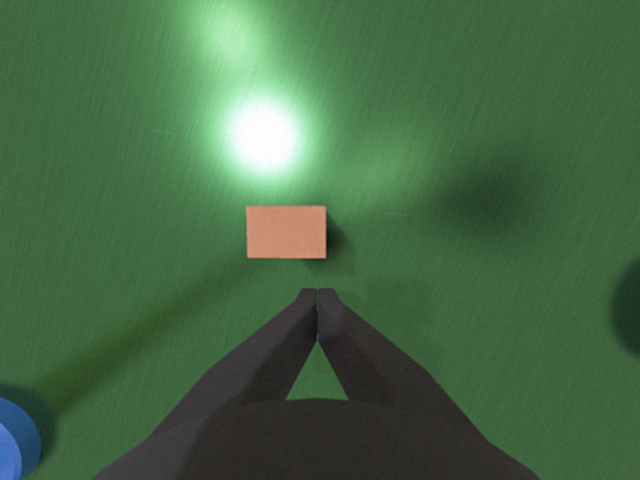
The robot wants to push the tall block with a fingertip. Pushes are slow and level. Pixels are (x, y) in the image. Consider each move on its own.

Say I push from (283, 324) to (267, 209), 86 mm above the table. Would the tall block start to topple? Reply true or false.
true

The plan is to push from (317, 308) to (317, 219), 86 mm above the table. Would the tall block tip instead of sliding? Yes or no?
Yes
